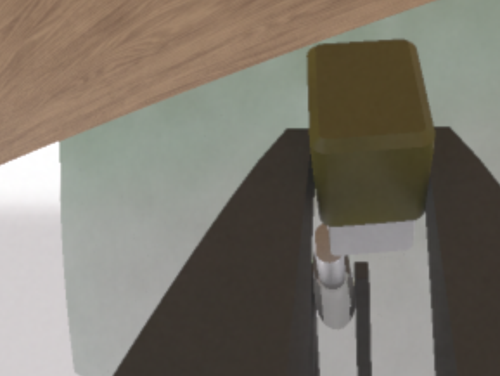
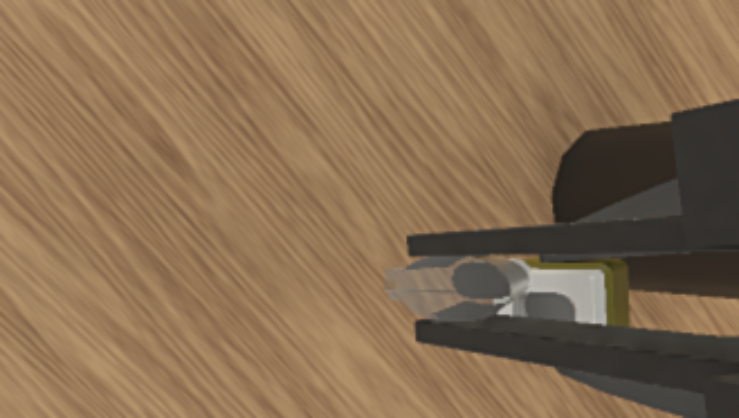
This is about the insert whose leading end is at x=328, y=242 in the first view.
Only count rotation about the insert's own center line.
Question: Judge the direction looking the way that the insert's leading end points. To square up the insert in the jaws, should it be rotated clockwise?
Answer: No
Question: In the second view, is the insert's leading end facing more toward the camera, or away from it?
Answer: Away
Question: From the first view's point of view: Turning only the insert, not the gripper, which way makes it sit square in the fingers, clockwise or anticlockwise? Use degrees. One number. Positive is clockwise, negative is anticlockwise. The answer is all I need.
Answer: 4
